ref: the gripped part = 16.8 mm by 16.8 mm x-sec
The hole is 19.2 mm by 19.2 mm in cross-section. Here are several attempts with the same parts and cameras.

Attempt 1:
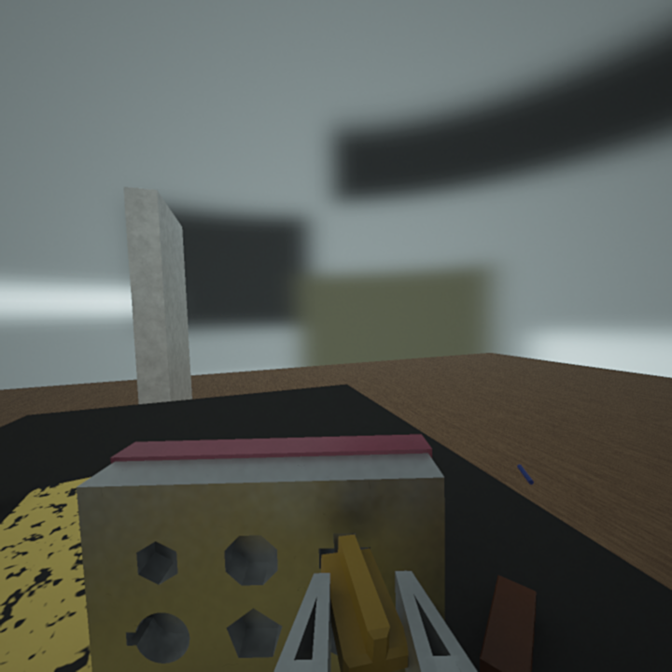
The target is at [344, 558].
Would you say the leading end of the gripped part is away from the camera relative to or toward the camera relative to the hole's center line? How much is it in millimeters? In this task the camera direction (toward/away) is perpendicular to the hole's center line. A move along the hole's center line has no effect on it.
toward, 7.6 mm
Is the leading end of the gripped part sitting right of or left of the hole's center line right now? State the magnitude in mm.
0.0 mm
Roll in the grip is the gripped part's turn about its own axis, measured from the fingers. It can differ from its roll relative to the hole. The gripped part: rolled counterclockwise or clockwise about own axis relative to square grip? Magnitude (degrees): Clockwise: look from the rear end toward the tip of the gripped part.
clockwise, 4°
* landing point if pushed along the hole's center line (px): [344, 538]
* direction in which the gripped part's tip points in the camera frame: [-0.21, -0.06, 0.98]

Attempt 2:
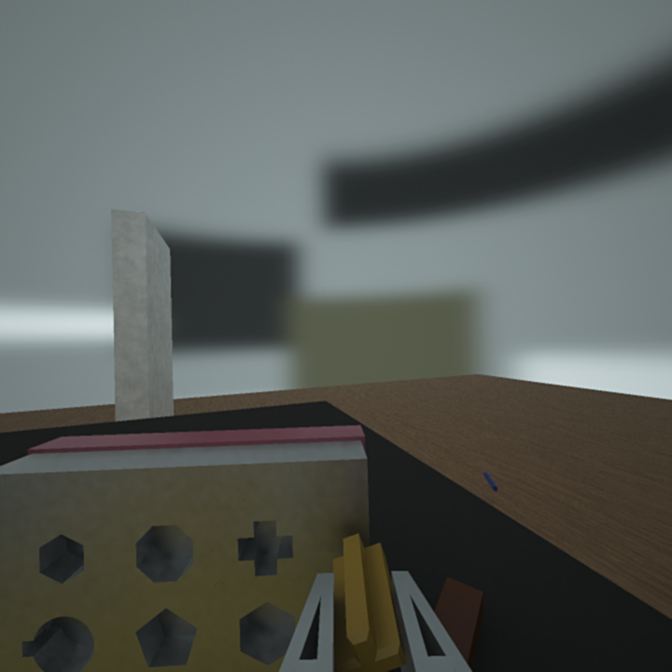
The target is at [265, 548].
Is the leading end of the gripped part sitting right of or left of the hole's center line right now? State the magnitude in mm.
right, 32.7 mm
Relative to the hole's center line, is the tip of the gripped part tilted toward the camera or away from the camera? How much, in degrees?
toward, 5°
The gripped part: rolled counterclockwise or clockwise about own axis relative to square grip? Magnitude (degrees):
counterclockwise, 19°
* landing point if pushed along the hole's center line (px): [357, 546]
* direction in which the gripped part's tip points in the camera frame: [0.00, -0.07, 1.00]

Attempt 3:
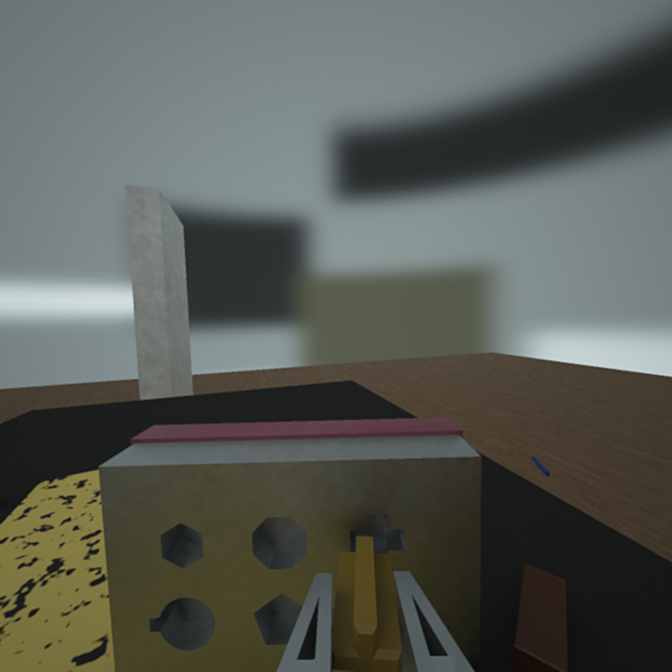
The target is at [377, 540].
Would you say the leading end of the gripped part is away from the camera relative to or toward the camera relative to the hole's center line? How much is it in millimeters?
away, 2.1 mm
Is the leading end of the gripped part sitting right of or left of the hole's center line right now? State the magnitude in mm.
left, 5.1 mm
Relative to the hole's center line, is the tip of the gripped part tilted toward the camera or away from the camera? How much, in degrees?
away, 4°
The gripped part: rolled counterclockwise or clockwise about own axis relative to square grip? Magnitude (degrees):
0°
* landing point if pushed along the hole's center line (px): [363, 548]
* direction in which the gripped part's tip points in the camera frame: [0.09, 0.00, 1.00]
